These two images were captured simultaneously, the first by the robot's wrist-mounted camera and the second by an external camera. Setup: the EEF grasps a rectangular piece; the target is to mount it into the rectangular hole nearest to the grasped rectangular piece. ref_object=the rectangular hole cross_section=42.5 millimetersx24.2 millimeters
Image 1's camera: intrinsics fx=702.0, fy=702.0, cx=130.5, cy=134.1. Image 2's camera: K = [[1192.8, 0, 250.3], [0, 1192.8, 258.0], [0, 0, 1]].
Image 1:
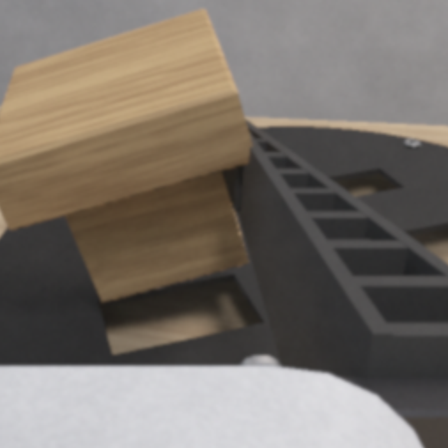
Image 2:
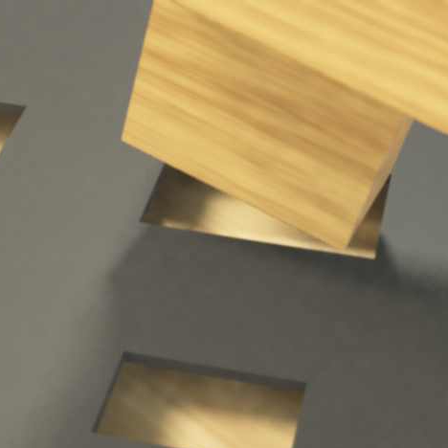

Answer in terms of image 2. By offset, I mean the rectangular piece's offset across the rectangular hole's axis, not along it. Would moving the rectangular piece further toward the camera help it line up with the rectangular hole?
No
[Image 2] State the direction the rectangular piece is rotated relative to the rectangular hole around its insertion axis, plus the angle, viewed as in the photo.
clockwise, 12°
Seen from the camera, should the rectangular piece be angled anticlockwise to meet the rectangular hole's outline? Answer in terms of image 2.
Yes
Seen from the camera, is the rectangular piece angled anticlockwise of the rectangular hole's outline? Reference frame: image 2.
No
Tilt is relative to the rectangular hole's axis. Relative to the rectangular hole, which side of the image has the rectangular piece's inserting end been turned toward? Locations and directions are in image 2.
Left
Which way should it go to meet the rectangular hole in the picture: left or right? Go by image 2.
Right
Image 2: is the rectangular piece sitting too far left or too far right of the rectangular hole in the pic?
too far left
